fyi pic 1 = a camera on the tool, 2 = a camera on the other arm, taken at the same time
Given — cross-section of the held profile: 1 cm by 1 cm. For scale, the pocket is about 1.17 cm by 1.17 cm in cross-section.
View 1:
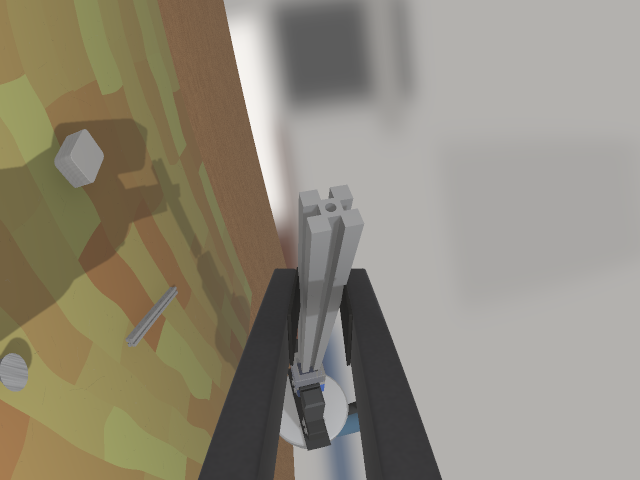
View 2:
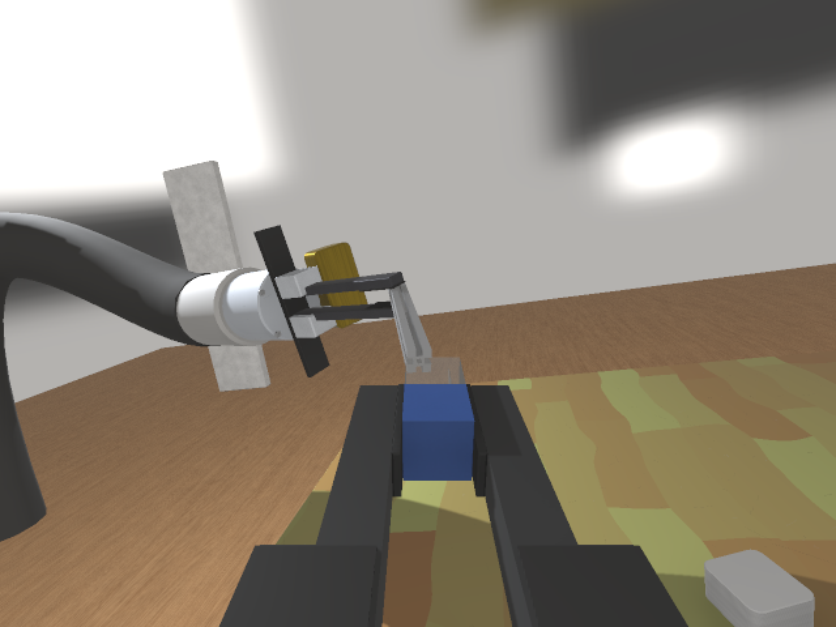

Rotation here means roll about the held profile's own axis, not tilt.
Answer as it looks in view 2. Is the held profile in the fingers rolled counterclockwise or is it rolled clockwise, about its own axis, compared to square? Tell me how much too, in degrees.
Clockwise, 15°
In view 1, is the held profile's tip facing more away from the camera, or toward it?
Away
